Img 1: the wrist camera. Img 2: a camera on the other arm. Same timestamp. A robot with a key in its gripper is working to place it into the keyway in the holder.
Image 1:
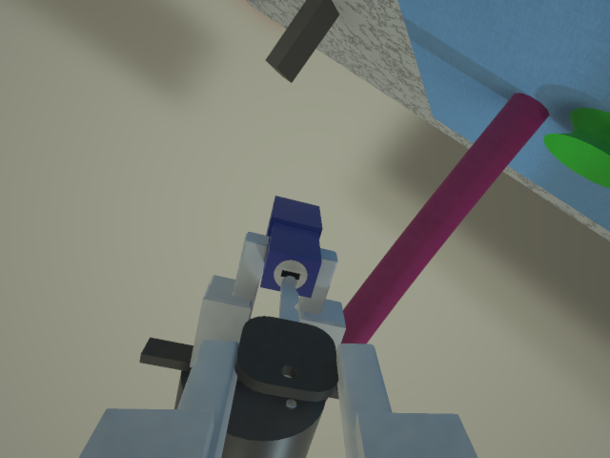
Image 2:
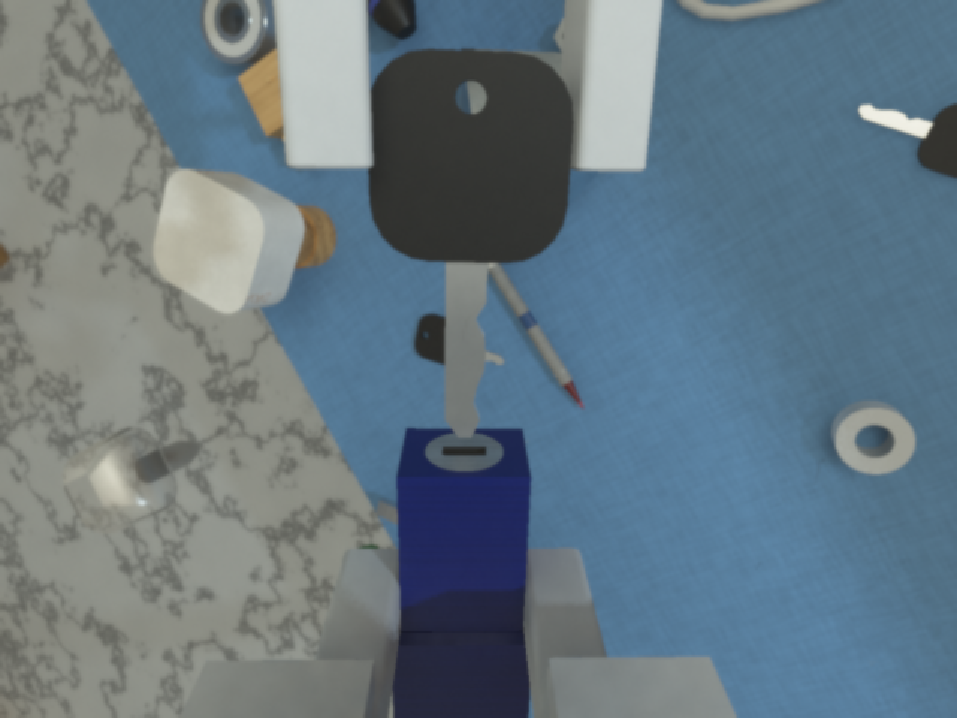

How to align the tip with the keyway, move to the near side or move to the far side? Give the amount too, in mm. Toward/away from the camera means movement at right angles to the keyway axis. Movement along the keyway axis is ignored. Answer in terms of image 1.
0 mm
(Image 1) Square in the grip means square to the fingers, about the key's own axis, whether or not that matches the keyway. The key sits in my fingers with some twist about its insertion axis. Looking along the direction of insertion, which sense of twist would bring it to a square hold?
Counterclockwise
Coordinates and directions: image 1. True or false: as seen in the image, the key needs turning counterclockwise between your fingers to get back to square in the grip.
True
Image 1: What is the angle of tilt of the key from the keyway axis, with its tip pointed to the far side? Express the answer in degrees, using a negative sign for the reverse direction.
-0.2
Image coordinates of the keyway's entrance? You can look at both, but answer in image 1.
(290, 275)
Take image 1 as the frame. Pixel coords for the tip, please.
(290, 278)
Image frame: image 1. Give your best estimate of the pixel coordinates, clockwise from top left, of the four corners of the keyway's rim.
(282, 269), (300, 273), (298, 280), (280, 276)
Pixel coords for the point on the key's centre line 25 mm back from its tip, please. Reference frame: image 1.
(289, 320)
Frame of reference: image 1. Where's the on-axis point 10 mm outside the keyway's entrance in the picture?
(289, 289)
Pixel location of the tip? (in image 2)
(464, 434)
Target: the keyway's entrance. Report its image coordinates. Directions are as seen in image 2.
(464, 451)
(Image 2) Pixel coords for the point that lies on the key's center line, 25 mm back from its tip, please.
(467, 274)
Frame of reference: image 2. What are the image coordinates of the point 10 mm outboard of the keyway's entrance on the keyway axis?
(465, 391)
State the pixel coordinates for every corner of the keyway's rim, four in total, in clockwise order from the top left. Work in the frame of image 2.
(442, 446), (486, 446), (486, 455), (441, 455)
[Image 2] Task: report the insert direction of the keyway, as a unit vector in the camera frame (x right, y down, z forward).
[-0.02, 0.94, 0.34]
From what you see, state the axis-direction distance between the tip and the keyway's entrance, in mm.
3
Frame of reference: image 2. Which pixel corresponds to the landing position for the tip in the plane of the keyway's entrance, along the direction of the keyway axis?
(464, 450)
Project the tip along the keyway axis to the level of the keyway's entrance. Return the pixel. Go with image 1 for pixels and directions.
(290, 274)
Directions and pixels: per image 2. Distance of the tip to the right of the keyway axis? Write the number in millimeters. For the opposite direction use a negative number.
0
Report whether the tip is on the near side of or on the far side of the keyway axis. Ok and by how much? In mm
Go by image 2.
0 mm
